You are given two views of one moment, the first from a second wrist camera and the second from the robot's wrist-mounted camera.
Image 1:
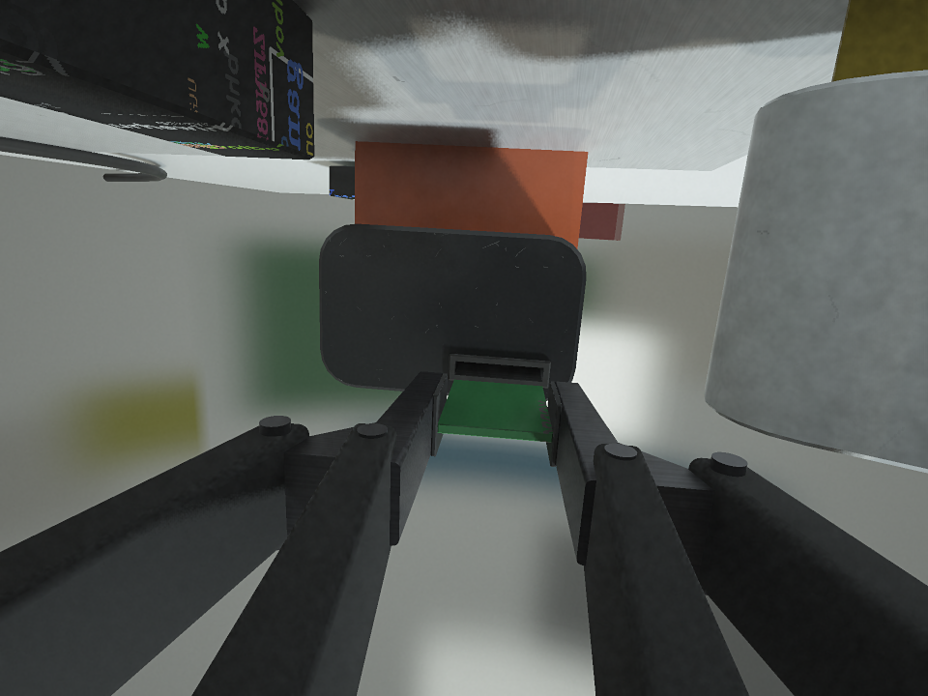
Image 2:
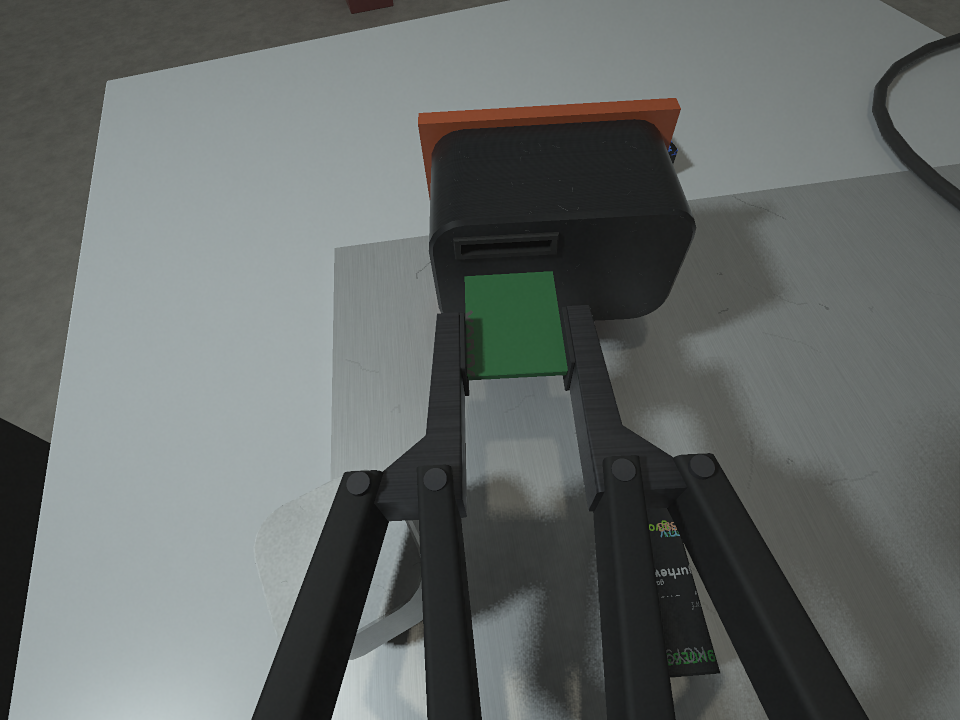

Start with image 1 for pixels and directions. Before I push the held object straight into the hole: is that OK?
Not yet. Shift the held object 0.9 mm toward the camera. Then slide it straight in.
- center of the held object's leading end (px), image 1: (497,386)
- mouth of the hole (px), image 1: (498,371)
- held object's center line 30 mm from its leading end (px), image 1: (494,429)
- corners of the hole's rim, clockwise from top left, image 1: (455,361), (543,368), (542,381), (454,374)
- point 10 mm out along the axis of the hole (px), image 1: (498,381)
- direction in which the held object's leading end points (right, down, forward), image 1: [0.09, -0.23, 0.97]
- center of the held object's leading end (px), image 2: (508,275)
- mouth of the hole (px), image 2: (506,248)
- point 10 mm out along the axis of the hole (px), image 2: (508,273)
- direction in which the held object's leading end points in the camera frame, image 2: [-0.03, -0.84, 0.54]
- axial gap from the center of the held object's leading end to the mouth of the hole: 11.5 mm
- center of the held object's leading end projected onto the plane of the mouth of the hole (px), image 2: (505,245)
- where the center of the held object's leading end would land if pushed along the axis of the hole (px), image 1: (498,374)
